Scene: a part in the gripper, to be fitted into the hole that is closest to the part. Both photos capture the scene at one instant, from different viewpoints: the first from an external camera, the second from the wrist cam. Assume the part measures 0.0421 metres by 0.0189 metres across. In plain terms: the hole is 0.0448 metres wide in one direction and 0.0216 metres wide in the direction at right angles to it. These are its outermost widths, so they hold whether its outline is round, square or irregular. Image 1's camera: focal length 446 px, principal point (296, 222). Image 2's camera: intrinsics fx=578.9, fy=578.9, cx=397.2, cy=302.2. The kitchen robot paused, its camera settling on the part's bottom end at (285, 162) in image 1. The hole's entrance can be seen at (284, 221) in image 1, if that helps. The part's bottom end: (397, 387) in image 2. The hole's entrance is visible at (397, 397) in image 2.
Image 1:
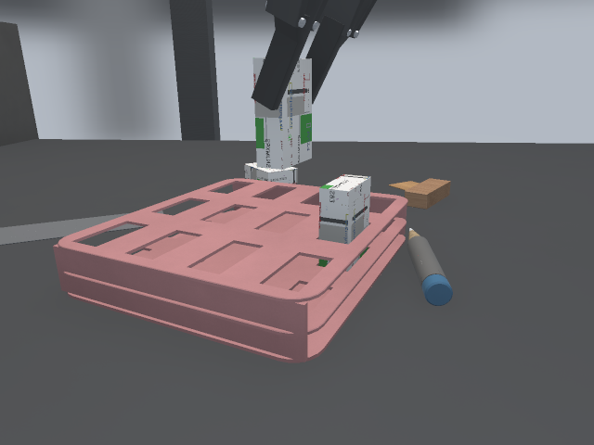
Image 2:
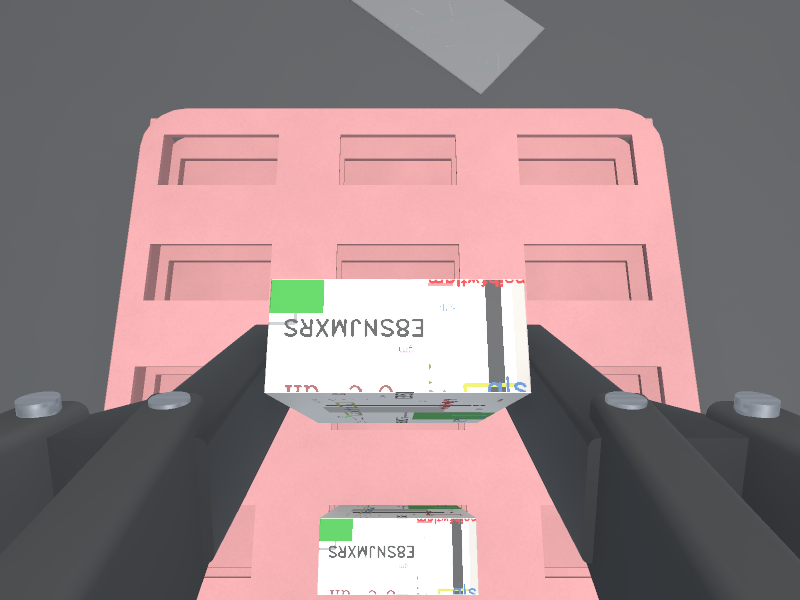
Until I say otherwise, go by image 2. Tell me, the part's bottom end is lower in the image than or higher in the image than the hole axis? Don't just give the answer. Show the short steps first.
Bottom at (397, 387), hole at (397, 397)
Gap along the axis ≈ 41.7 mm
Pushed straight in, it lands at (397, 403)
Its miss has a component of 6.2 px down in the image
Scale that way ≈ 2.96 px/mm
Offset = 6.2 / 2.96 = 2.1 mm
Final answer: lower

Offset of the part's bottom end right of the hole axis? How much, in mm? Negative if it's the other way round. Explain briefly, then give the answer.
Bottom at (397, 387), hole at (397, 397)
Gap along the axis ≈ 41.7 mm
Pushed straight in, it lands at (397, 403)
Its miss has a component of 0.2 px left
Scale that way ≈ 2.94 px/mm
Offset = 0.2 / 2.94 = 0.1 mm
Final answer: -0.1

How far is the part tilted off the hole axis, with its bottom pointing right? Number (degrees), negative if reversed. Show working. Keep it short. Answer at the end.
Bottom at (397, 387)
50 mm back along its center line: (397, 352)
If it were straight, that would be at (397, 352)
The difference has a component of 0.0 px left
At about 5.33 px/mm, that's 0.0 / 5.33 = 0.0 mm
Its top leans asin(0.0 / 50) = 0° that way
Final answer: 0
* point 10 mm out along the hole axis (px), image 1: (283, 207)
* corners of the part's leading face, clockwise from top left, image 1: (256, 167), (287, 156), (311, 158), (283, 169)
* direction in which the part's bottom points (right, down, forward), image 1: [0.01, 0.95, 0.32]
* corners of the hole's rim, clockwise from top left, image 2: (333, 366), (462, 366), (464, 430), (331, 430)
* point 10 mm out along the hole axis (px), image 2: (398, 394)
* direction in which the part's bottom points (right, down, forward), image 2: [0.00, 0.27, 0.96]
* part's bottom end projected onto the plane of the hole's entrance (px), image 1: (286, 221)
